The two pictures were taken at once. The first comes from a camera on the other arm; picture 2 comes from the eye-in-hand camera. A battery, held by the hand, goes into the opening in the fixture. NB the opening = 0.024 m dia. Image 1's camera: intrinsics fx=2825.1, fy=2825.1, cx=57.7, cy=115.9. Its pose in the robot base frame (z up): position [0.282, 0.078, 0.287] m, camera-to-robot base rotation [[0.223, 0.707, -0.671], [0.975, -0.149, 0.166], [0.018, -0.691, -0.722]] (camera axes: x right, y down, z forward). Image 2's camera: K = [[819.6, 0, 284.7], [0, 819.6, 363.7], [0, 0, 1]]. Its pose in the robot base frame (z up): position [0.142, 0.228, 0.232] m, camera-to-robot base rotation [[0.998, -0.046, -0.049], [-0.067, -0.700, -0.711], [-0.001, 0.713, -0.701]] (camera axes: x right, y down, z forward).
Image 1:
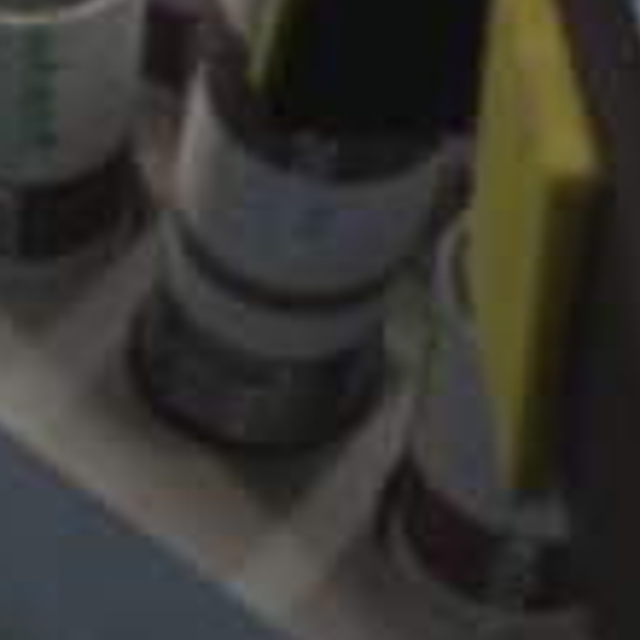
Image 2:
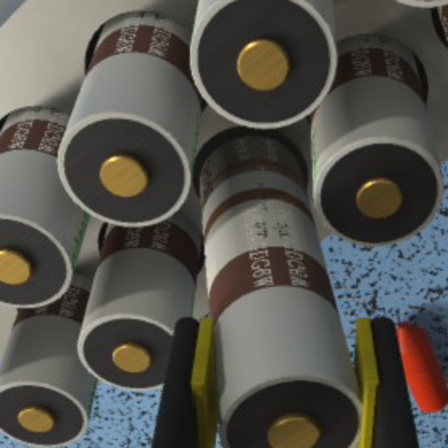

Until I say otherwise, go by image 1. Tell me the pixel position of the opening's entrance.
[256, 353]

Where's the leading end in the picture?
[256, 345]

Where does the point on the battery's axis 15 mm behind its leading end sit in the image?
[282, 251]

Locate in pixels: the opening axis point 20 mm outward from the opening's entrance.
[272, 207]

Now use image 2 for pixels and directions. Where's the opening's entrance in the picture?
[250, 178]

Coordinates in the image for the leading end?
[251, 182]

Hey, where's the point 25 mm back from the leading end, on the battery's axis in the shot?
[262, 251]

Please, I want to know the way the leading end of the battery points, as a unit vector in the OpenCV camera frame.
[-0.12, -0.66, 0.74]

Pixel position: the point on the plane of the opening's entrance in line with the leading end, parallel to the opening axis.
[251, 178]

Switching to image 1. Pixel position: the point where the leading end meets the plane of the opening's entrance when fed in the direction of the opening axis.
[255, 355]

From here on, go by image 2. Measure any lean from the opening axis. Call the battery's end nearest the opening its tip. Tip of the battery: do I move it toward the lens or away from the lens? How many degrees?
Toward the lens, 4°

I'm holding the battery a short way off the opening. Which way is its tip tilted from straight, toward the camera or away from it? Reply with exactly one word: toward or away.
away

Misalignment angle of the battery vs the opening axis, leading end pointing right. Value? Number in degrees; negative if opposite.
-6

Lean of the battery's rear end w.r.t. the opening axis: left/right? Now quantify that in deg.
right, 6 degrees

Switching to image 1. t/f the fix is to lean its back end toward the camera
false

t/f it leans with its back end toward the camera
true
